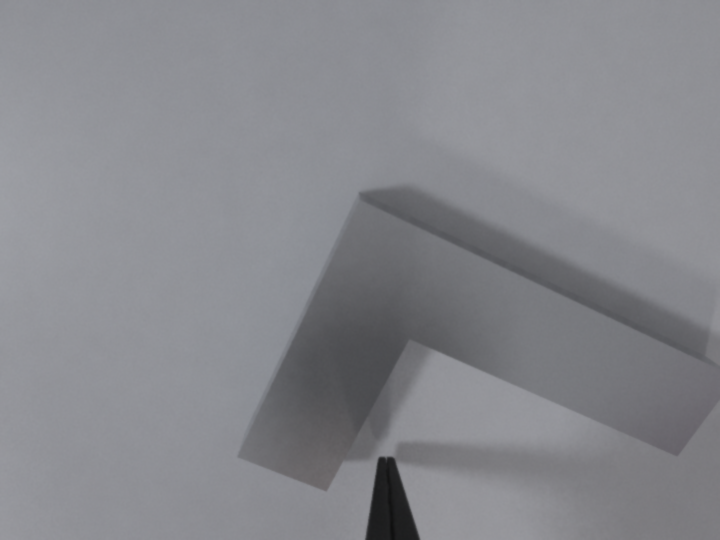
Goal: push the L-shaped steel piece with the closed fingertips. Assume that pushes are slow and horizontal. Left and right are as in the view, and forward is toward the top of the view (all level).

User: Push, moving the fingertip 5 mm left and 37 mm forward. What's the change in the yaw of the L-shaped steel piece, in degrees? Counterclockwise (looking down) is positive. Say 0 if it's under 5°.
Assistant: -13

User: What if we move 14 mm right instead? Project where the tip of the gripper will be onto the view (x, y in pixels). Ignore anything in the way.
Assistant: (433, 463)

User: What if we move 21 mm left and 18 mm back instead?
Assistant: (311, 516)

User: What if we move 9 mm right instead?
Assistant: (418, 463)

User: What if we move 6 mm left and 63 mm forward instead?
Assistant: (363, 247)

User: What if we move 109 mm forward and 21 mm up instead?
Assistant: (400, 33)
